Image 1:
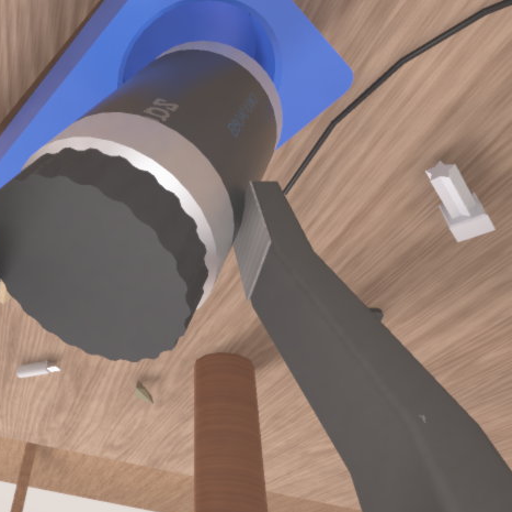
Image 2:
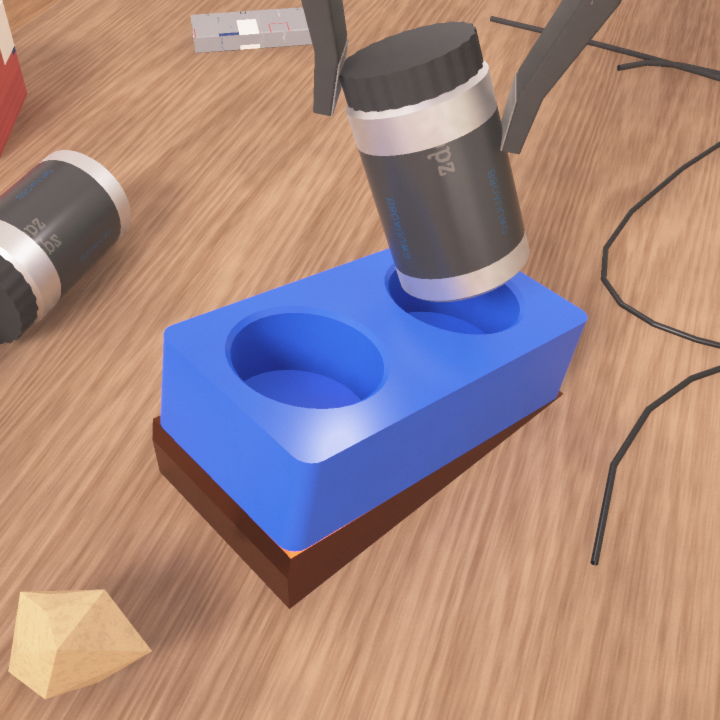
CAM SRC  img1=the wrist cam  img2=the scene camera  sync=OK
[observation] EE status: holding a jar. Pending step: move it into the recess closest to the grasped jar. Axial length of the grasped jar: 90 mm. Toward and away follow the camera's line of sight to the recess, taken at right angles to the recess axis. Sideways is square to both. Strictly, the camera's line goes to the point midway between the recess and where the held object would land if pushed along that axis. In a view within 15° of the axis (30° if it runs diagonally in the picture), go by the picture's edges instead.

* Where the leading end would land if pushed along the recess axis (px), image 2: (456, 299)
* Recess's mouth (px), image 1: (198, 84)
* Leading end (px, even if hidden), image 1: (204, 117)

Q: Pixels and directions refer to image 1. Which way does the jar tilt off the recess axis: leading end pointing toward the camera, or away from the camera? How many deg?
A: Away, 13°

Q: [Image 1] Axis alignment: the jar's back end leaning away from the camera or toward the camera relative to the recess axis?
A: Toward

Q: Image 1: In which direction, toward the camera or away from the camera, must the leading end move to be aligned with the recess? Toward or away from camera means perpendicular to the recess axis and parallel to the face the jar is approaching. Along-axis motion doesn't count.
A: Toward

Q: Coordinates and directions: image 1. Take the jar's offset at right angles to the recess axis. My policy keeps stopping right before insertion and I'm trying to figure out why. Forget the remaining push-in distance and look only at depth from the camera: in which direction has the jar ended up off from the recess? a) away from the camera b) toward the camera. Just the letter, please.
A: a
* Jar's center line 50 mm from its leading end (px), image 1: (150, 187)
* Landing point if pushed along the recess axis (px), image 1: (198, 99)
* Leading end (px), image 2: (464, 268)
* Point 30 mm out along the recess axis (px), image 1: (213, 121)

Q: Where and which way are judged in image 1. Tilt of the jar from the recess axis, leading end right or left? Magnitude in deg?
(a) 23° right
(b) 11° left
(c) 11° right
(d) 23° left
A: a
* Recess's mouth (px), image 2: (455, 291)
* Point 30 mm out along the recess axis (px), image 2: (472, 229)
